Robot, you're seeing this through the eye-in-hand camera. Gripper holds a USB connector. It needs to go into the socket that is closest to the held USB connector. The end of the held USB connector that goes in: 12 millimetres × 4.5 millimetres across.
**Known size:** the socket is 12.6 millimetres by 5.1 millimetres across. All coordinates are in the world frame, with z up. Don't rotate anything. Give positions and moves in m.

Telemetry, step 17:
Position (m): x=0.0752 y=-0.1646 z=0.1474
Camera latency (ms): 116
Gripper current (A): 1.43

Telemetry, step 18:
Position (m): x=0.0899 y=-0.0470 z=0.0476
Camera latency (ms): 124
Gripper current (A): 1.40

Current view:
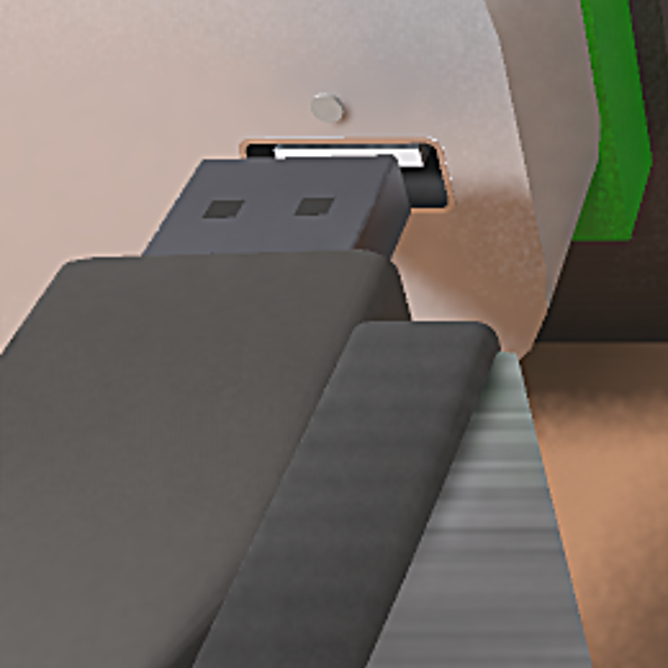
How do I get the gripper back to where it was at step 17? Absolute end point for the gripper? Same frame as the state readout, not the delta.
x=0.0752 y=-0.1646 z=0.1474
